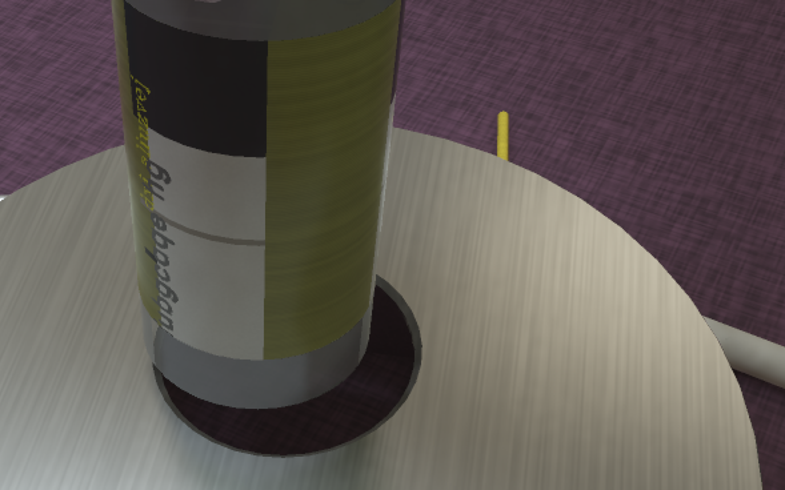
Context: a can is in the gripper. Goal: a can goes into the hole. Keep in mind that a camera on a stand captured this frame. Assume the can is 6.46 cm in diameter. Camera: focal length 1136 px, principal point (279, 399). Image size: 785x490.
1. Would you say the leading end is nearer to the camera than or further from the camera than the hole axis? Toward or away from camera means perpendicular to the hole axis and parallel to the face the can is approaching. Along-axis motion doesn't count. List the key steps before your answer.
Leading end at (256, 330), hole at (286, 346)
Gap along the axis ≈ 3.5 mm
Pushed straight in, it lands at (257, 338)
Its miss has a component of 10.3 px further from the camera
Scale that way ≈ 2.65 px/mm
Offset = 10.3 / 2.65 = 3.9 mm
So: Further

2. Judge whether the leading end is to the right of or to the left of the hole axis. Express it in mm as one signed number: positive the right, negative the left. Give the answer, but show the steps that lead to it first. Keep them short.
Leading end at (256, 330), hole at (286, 346)
Gap along the axis ≈ 3.5 mm
Pushed straight in, it lands at (257, 338)
Its miss has a component of 28.9 px to the left
Scale that way ≈ 3.47 px/mm
Offset = 28.9 / 3.47 = 8.3 mm
So: -8.3

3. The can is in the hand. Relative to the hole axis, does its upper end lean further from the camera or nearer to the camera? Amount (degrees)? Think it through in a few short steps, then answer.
Leading end at (256, 330)
50 mm back along its center line: (257, 188)
If it were straight, that would be at (244, 200)
The difference has a component of 12.0 px further from the camera
At about 2.7 px/mm, that's 12.0 / 2.7 = 4.4 mm
Its upper end leans asin(4.4 / 50) = 5° that way, so its leading end points nearer to the camera
So: 5° further

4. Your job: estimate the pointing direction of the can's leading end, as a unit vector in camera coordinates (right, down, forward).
[-0.02, 0.68, 0.74]
